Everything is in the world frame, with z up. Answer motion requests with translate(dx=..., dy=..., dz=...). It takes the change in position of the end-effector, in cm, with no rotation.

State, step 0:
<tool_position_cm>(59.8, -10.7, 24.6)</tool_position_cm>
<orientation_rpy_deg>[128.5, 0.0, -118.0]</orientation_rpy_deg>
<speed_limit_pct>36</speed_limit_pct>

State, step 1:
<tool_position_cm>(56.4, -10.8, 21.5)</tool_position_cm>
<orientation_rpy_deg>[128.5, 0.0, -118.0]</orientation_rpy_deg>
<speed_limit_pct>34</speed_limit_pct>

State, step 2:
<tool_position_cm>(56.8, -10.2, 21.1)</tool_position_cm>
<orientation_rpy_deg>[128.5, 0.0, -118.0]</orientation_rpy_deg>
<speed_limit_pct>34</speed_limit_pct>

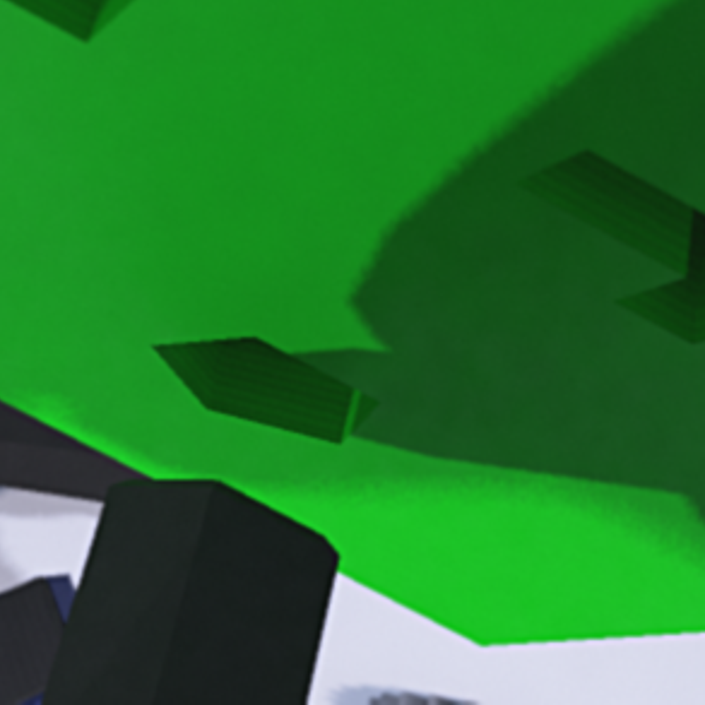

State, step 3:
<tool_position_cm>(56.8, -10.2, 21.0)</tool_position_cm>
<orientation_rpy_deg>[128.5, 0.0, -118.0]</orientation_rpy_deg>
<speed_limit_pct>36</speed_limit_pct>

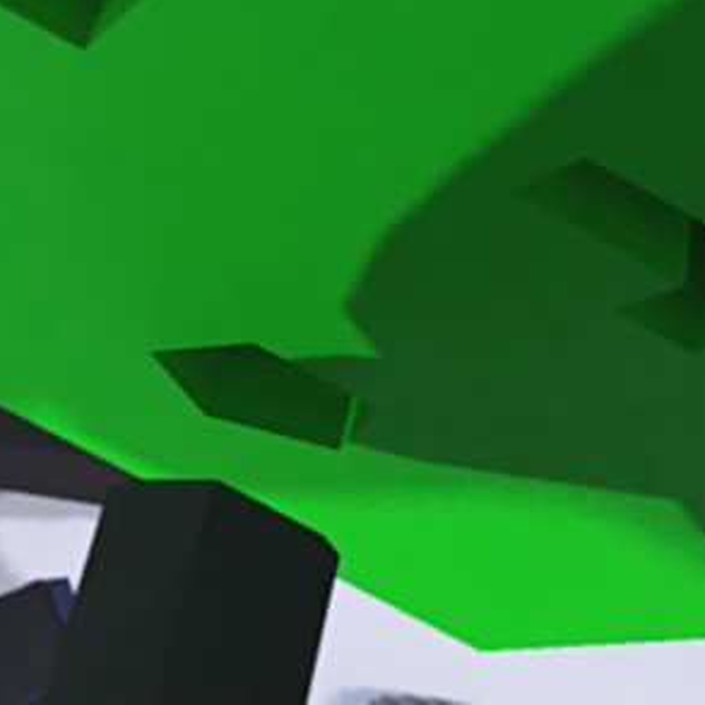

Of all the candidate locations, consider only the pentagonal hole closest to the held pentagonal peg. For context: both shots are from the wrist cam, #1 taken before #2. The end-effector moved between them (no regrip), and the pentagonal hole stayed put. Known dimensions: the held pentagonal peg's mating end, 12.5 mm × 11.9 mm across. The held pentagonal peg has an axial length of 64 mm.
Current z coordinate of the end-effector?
21.0 cm

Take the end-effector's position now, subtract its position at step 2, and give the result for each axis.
(0.0, 0.0, -0.1)

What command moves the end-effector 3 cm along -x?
translate(dx=-3.0, dy=0.0, dz=0.0)

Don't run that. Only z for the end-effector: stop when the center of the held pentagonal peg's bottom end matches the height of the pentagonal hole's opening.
translate(dx=0.0, dy=0.0, dz=-0.7)
